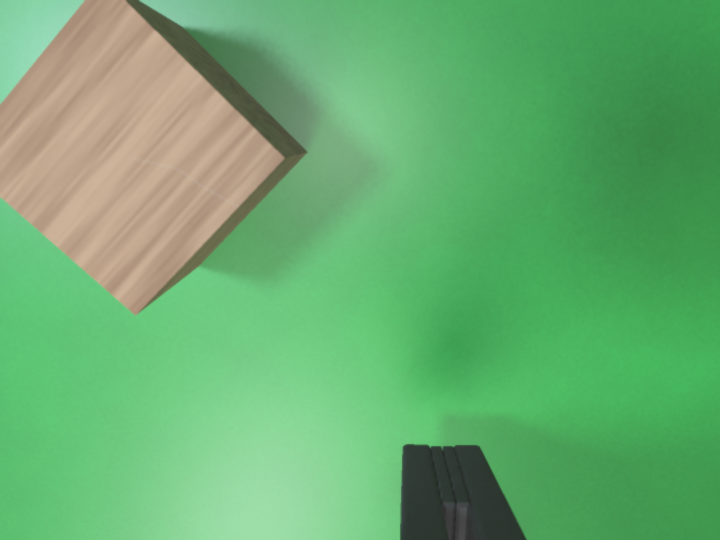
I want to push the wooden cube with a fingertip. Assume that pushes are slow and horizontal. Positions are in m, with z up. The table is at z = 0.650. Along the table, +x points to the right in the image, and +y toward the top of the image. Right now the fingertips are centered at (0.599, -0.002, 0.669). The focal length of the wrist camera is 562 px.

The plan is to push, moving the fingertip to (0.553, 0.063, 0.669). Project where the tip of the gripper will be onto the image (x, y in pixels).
(179, 127)

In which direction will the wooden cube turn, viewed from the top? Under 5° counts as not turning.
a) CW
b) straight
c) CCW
c
